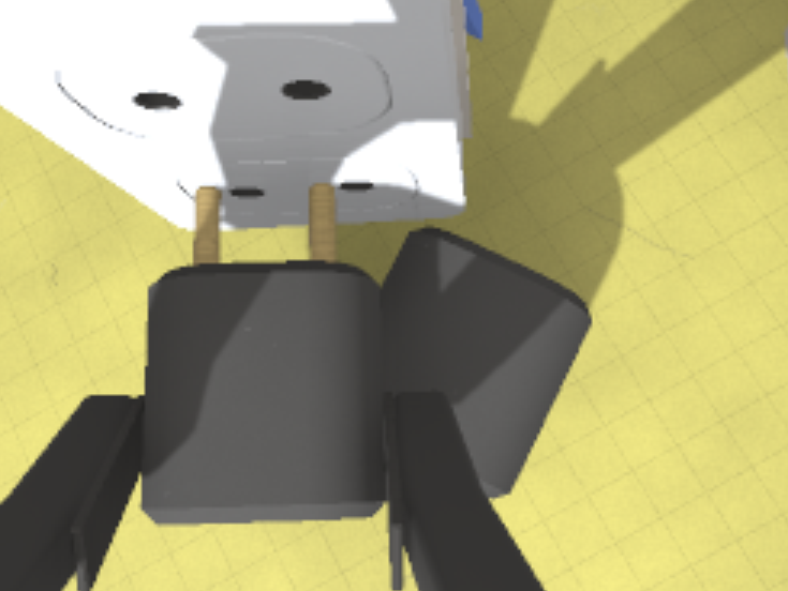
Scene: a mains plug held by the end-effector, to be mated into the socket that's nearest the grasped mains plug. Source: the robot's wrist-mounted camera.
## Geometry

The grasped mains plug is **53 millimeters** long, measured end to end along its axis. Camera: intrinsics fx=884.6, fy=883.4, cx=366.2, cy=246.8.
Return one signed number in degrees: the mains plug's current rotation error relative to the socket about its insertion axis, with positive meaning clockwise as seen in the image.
8
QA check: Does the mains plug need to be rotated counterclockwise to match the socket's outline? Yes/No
Yes
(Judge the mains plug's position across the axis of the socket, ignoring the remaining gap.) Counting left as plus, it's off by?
6.1 mm
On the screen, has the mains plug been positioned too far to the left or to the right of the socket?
It has been positioned too far to the left.
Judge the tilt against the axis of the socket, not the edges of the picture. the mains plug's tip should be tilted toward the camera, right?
yes
